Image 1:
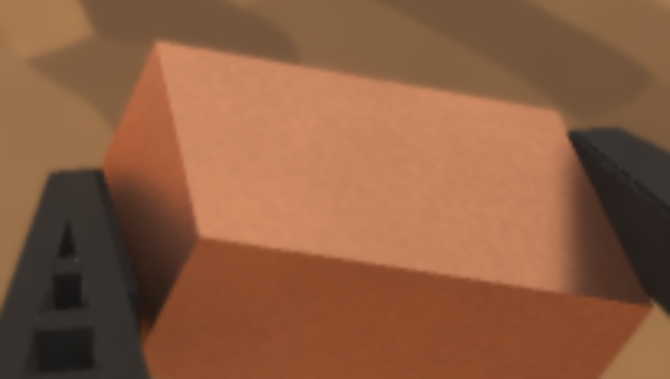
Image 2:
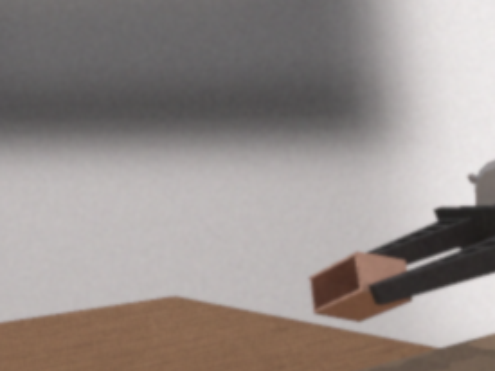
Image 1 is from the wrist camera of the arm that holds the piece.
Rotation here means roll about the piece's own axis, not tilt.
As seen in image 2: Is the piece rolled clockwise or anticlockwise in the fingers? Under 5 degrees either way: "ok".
anticlockwise

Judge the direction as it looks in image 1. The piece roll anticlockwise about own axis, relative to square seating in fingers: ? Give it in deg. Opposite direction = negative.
-19

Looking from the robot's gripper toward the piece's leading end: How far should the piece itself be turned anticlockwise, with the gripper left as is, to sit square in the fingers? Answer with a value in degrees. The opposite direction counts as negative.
19

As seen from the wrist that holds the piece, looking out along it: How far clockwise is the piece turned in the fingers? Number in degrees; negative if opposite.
19
